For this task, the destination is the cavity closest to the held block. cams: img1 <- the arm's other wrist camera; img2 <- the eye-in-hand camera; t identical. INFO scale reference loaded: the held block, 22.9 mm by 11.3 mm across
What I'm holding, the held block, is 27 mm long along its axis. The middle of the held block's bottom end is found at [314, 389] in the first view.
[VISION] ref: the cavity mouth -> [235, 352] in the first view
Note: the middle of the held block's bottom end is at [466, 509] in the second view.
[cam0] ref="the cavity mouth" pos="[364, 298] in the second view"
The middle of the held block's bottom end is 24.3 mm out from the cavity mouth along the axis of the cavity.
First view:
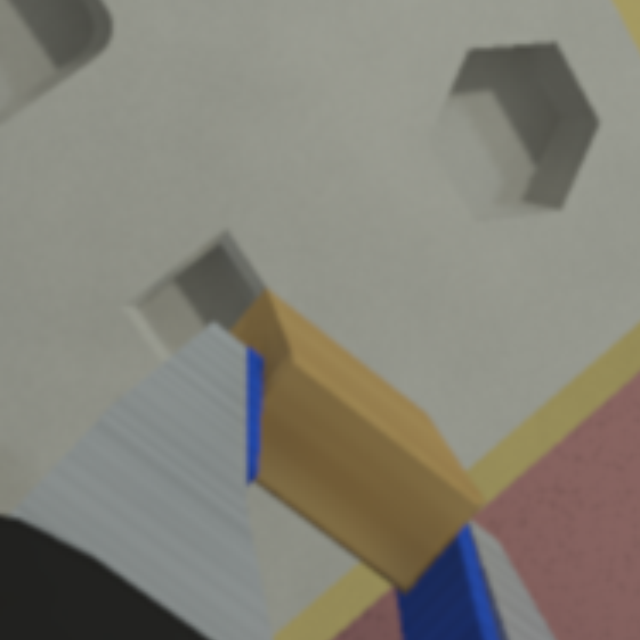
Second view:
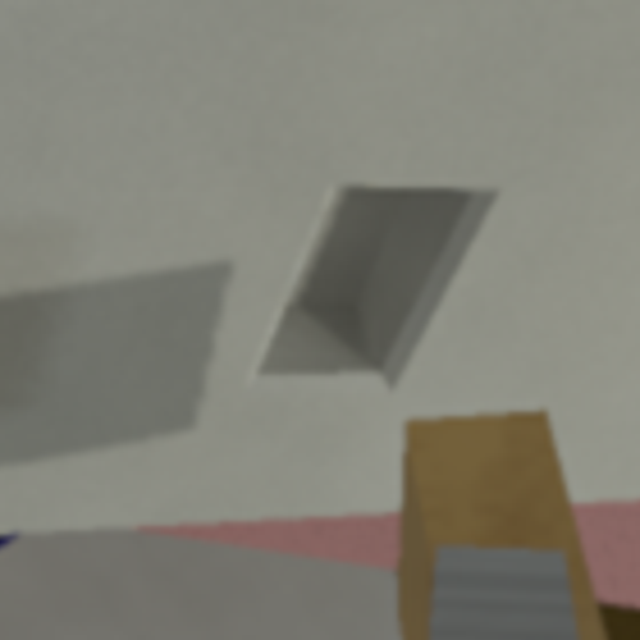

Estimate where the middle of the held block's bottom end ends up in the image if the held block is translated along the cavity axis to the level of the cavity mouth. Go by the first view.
[241, 339]
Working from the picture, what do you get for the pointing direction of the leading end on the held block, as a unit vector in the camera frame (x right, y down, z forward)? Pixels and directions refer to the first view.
[-0.11, -0.15, 0.98]
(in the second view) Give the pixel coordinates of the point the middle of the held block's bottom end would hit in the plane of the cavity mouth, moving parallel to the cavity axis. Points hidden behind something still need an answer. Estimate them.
[383, 291]
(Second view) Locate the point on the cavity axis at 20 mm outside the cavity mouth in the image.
[430, 475]
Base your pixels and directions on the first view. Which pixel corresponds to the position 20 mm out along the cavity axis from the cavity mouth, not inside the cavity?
[292, 394]
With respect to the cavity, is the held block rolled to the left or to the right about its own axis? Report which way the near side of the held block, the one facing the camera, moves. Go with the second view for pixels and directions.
Left
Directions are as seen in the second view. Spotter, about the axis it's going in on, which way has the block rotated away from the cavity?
Counterclockwise
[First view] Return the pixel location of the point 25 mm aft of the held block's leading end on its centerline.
[347, 470]
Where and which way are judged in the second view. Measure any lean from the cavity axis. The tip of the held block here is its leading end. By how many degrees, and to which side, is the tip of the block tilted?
6.8° to the right
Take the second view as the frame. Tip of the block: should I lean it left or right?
Left.
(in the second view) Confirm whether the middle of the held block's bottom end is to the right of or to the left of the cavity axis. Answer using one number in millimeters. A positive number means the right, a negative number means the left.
1.8
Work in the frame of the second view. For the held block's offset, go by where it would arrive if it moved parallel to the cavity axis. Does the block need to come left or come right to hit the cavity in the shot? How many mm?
Left, 1.8 mm
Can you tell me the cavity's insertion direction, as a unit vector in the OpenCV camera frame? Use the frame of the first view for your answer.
[-0.37, -0.12, 0.92]
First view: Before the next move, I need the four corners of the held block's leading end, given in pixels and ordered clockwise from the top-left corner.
[266, 294], [418, 412], [359, 481], [207, 365]
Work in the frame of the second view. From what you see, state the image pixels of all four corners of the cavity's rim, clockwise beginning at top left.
[341, 197], [480, 200], [384, 384], [258, 386]
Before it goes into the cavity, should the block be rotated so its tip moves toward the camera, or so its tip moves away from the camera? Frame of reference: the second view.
It should be rotated so its tip moves toward the camera.
